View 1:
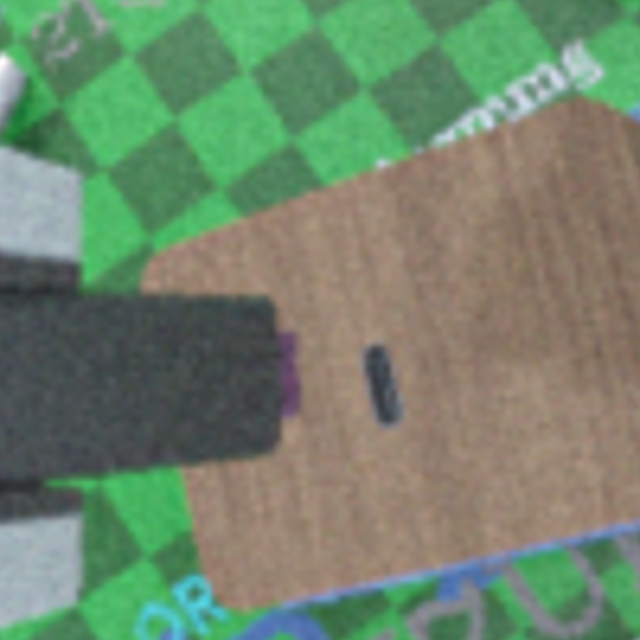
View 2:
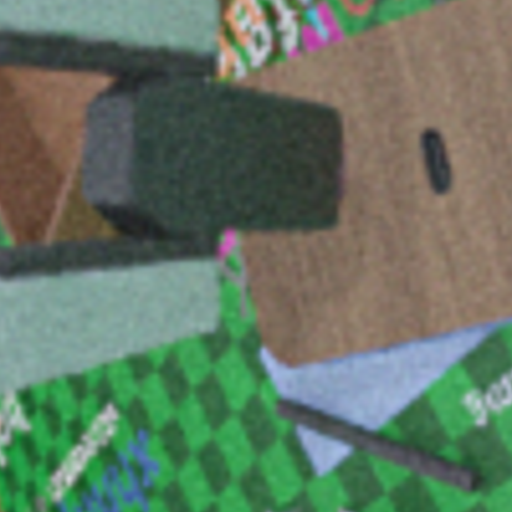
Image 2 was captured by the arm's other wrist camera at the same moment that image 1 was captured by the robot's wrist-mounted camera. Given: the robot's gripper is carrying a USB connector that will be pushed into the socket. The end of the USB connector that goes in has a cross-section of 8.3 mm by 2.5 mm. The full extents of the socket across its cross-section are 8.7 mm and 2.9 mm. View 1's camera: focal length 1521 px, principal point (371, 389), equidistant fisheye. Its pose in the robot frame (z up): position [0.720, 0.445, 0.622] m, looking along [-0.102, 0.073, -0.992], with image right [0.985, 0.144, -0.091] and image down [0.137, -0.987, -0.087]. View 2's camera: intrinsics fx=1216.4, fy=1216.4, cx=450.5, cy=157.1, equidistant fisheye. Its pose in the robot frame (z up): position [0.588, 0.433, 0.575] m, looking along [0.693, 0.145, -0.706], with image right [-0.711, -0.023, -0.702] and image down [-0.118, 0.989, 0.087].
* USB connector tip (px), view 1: (289, 373)
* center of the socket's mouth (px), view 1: (381, 385)
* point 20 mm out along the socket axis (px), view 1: (285, 388)
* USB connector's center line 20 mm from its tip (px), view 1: (152, 380)
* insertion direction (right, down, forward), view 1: [0.47, -0.02, 0.88]
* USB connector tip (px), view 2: (336, 169)
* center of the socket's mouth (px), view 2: (436, 161)
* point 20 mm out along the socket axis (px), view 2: (372, 158)
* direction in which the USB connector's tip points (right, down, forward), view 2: [0.32, 0.04, 0.95]
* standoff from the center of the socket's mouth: 2.4 cm
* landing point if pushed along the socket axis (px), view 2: (417, 172)
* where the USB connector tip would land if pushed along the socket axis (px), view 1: (405, 372)
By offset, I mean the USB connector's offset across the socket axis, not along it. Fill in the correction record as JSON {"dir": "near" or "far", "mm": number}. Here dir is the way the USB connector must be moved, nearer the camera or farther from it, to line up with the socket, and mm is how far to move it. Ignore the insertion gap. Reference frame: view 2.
{"dir": "near", "mm": 3}
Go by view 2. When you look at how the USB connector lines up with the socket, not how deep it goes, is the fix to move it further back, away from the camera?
No
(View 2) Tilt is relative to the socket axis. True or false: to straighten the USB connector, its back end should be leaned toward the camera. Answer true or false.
false
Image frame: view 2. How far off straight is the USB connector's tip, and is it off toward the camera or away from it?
3.3°, away from the camera
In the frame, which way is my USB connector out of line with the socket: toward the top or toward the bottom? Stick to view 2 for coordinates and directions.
bottom
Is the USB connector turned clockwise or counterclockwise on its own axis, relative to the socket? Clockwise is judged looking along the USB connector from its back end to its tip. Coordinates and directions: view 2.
clockwise
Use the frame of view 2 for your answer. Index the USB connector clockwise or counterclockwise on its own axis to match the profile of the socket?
counterclockwise
